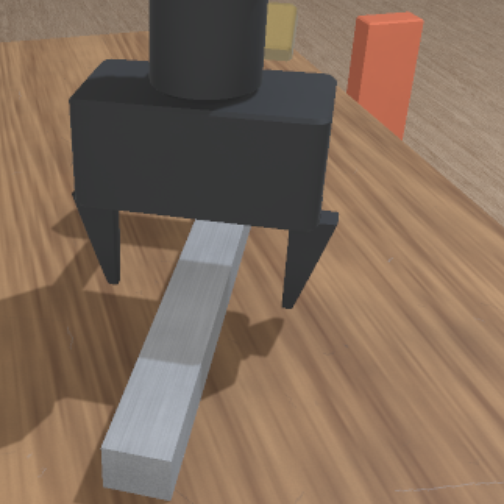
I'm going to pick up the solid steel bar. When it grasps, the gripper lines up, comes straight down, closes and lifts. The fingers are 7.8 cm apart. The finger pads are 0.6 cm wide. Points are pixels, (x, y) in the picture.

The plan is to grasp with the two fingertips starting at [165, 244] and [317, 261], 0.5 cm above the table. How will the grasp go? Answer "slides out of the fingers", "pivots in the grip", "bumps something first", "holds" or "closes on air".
pivots in the grip
